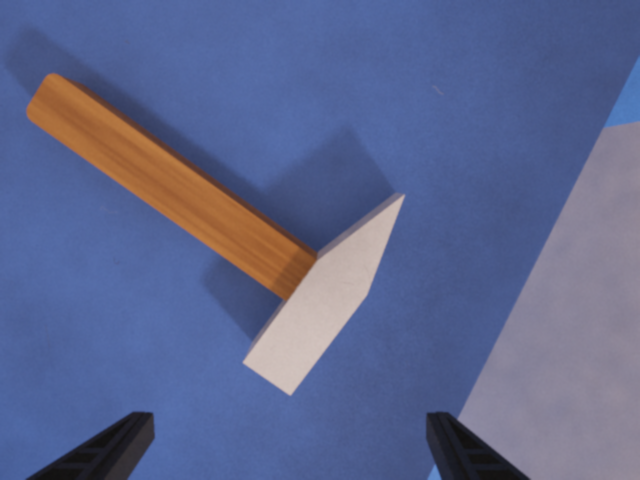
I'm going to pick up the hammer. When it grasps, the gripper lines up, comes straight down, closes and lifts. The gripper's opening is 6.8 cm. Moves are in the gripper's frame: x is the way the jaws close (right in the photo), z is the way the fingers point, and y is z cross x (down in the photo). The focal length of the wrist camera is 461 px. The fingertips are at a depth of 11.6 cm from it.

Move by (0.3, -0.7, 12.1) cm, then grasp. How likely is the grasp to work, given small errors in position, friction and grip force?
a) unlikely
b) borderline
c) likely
b
